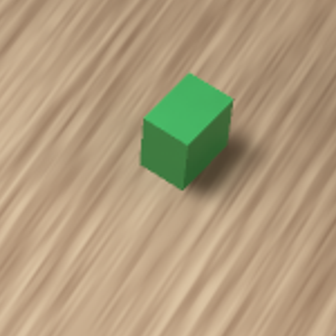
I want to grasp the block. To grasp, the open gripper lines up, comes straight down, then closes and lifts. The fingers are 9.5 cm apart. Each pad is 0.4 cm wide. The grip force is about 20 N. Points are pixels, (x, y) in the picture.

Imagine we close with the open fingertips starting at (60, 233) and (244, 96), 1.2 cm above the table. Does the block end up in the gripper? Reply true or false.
true
